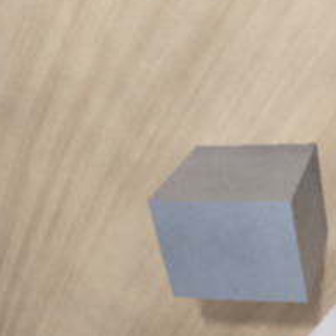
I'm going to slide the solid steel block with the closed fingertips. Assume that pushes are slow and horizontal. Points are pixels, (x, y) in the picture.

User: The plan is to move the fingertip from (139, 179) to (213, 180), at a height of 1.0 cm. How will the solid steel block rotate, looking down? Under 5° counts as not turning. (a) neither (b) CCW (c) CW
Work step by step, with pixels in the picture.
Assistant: In the picture, it goes mostly right.
The center of mass is at (245, 218). Projected to the push's height, it's at (255, 202).
The push's line passes above the center of mass.
Pushing right, above the center of mass, turns it clockwise.
Answer: c
